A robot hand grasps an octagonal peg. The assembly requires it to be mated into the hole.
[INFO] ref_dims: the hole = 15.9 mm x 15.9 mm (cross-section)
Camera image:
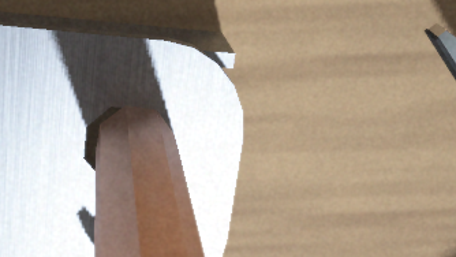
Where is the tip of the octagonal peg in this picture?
(135,145)
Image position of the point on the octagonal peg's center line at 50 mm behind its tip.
(144,230)
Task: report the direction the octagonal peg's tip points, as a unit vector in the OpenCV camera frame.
[0.00, -0.45, 0.89]
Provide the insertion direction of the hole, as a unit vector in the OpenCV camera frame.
[0.00, -0.45, 0.89]
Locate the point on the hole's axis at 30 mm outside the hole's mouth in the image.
(126,192)
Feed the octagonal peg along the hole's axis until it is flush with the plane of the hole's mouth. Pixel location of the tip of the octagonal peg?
(135,144)
